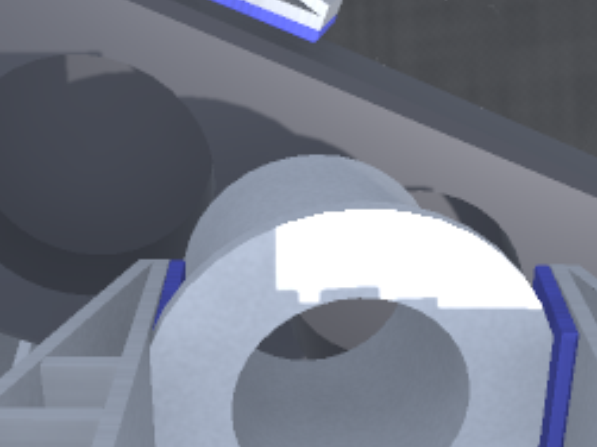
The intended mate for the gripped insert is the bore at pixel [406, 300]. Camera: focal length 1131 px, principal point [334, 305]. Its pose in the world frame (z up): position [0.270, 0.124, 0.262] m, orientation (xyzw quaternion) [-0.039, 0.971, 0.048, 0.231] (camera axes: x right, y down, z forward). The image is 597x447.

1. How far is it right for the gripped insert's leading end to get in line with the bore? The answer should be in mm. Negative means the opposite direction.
11.3

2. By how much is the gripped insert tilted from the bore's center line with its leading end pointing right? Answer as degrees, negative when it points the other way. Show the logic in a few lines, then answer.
Leading end at [311, 275]
30 mm back along its center line: [352, 404]
If it were straight, that would be at [335, 407]
The difference has a component of 16.7 px right
At about 9.8 px/mm, that's 16.7 / 9.8 = 1.7 mm
Its rear end leans asin(1.7 / 30) = 3° that way, so its leading end points left
=> -3

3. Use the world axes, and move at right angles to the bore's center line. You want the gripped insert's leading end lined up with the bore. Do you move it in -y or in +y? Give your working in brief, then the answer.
Move right ≈ 11.3 mm, along [-0.85, -0.31, -0.43]
Move away from the camera ≈ 12.2 mm, along [-0.08, 0.88, -0.47]
y: 11.3 × -0.31 + 12.2 × 0.88 = 7.2 mm
=> +y

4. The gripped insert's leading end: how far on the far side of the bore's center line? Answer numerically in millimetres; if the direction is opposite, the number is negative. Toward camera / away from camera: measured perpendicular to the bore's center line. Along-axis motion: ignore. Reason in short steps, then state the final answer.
Leading end at [311, 275], bore at [406, 300]
Gap along the axis ≈ 9.2 mm
Pushed straight in, it lands at [305, 244]
Its miss has a component of 80.2 px towards the camera
Scale that way ≈ 6.58 px/mm
Offset = 80.2 / 6.58 = 12.2 mm
=> -12.2

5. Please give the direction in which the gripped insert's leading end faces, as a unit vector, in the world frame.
[0.57, -0.35, -0.74]

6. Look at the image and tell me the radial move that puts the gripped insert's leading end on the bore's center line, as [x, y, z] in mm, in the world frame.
[-10.5, 7.2, -10.6]

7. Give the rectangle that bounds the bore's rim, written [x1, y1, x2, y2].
[289, 190, 522, 399]

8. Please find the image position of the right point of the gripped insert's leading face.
[433, 239]

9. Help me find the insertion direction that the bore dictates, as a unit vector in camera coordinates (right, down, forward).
[-0.10, -0.47, 0.88]

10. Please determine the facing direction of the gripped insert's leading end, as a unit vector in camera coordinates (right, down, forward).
[-0.16, -0.46, 0.87]
